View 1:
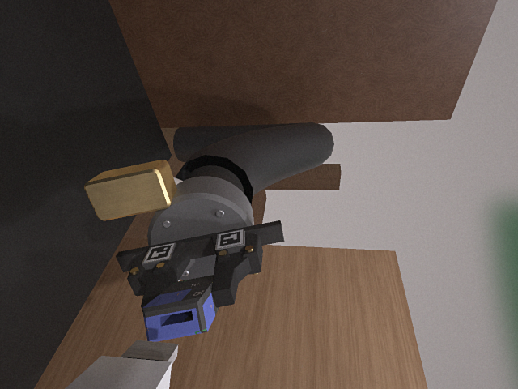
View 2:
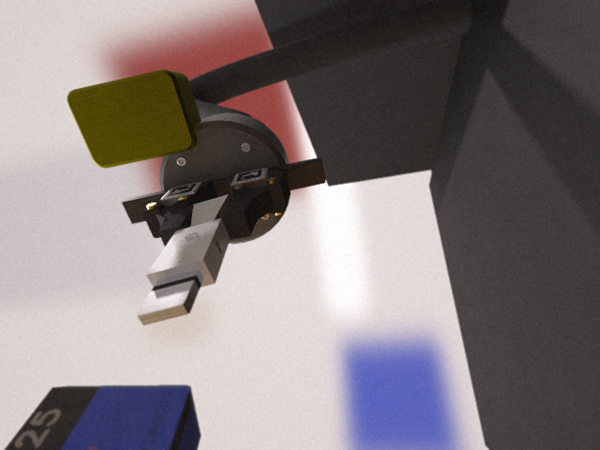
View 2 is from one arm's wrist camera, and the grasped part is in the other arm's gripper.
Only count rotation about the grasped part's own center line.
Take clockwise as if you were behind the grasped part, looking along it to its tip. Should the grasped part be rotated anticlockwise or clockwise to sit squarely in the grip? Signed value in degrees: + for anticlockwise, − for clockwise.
+4.5
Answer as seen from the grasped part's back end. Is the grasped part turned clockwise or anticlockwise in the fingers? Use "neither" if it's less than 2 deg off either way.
Clockwise
